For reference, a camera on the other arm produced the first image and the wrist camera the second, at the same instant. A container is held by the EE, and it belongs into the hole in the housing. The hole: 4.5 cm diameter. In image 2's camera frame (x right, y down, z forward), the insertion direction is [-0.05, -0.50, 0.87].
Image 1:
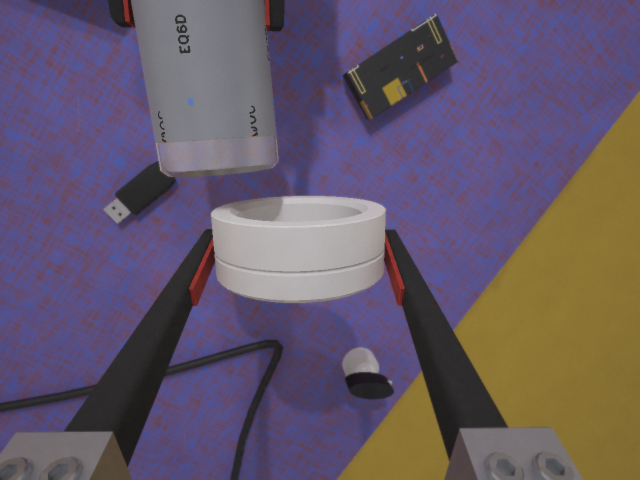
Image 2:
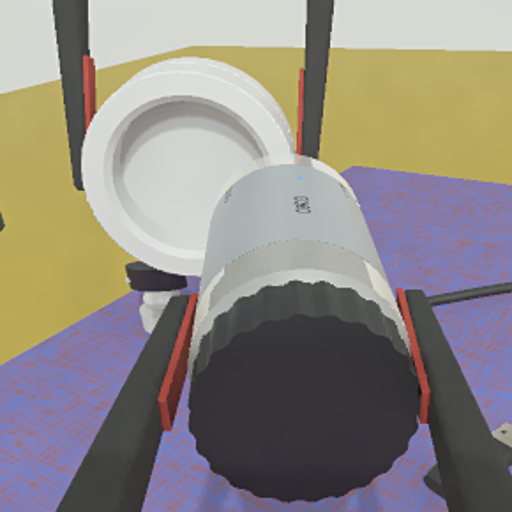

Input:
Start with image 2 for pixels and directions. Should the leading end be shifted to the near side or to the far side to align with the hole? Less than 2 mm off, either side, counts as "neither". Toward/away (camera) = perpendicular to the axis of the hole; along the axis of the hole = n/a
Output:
neither

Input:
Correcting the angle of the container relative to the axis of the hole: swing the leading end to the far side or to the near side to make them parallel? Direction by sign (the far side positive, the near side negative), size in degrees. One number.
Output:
-1
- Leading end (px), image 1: [222, 170]
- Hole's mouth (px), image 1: [299, 207]
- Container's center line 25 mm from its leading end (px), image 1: [212, 98]
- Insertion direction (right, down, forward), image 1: [0.01, 0.97, 0.25]
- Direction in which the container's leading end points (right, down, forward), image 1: [0.06, 0.96, 0.26]
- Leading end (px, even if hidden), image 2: [286, 225]
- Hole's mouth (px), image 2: [189, 182]
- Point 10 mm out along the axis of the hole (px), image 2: [185, 193]
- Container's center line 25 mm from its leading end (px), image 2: [290, 262]
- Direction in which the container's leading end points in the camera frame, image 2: [-0.10, -0.49, 0.87]
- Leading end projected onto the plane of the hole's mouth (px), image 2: [287, 208]
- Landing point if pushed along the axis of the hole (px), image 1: [224, 205]
